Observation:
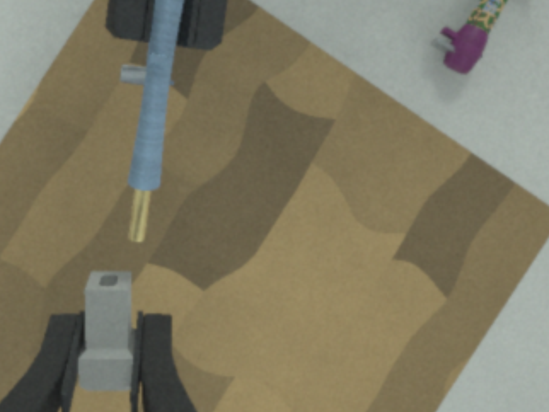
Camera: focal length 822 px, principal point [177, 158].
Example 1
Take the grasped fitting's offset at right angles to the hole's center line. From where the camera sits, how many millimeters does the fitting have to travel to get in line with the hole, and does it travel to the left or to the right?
6.5 mm, to the left
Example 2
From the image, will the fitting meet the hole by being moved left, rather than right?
Yes
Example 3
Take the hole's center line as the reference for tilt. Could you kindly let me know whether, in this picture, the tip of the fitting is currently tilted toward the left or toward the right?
The tip is tilted toward the left.
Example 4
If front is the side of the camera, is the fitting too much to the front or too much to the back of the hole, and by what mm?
Too much to the front, 4.5 mm.
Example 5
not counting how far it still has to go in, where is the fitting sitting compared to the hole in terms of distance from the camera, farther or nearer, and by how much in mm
nearer, 4.5 mm
